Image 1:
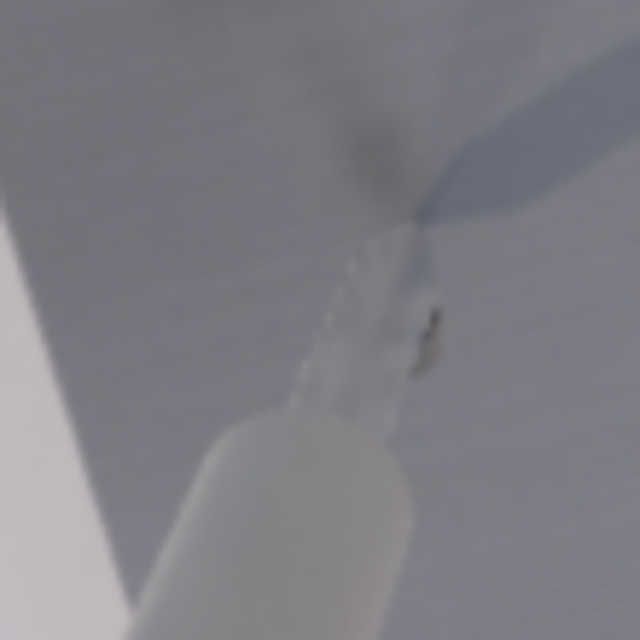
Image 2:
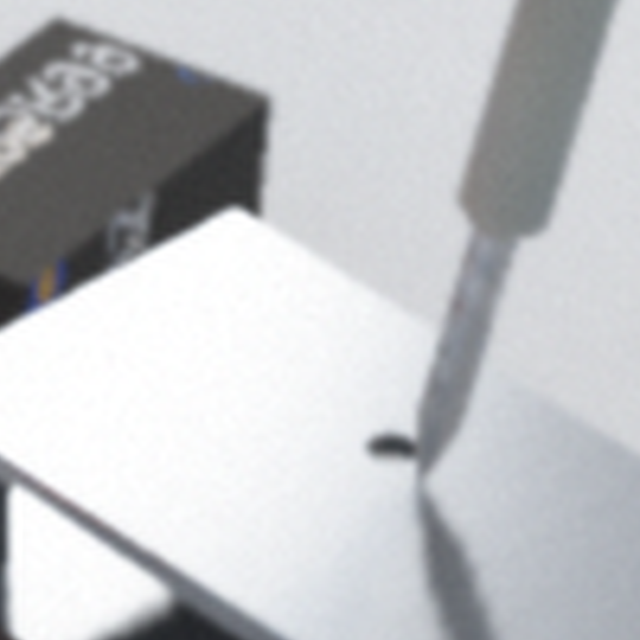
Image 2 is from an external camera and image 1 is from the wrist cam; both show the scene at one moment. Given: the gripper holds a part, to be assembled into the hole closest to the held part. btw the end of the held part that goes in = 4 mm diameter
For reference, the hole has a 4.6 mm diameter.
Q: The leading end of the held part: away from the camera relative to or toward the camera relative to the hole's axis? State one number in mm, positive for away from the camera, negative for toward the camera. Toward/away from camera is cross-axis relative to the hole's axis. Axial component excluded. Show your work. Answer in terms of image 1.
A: Image 1: tip at (414, 227), hole at (395, 336)
Image 2: tip at (419, 482), hole at (392, 448)
Let g be the gap along the axis, d the offset away from image 1's camera, and s the offset to the right in image 1
s ≈ 1.6 mm
In image 1 it looks -4.6 mm out along the axis: 0.47 g + 0.88 d - 0.01 s = -4.6
In image 2 it looks -2.7 mm out along the axis: 0.81 g + 0.42 d - 0.4 s = -2.7
Solving: g = 0.2 mm, d = -5.3 mm
Final answer: -5.3

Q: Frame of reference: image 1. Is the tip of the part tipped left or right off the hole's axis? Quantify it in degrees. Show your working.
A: Tip at (414, 227)
30 mm back along its center line: (289, 542)
If it were straight, that would be at (478, 590)
The difference has a component of 177.4 px left
At about 27.84 px/mm, that's 177.4 / 27.84 = 6.4 mm
Its tail end leans asin(6.4 / 30) = 12° that way, so its tip points right
Final answer: Right, 12 degrees

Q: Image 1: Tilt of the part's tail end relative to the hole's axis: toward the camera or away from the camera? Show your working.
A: Tip at (414, 227)
30 mm back along its center line: (289, 542)
If it were straight, that would be at (478, 590)
The difference has a component of 67.6 px toward the camera
At about 23.44 px/mm, that's 67.6 / 23.44 = 2.9 mm
Its tail end leans asin(2.9 / 30) = 6° that way, so its tip points away from the camera
Final answer: Toward
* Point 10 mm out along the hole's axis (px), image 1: (411, 446)
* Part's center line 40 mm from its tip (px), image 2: (542, 79)
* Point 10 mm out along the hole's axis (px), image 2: (396, 351)
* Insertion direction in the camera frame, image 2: [0.01, 0.91, 0.42]
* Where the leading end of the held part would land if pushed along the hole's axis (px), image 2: (419, 484)
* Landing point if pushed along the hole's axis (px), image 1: (414, 225)
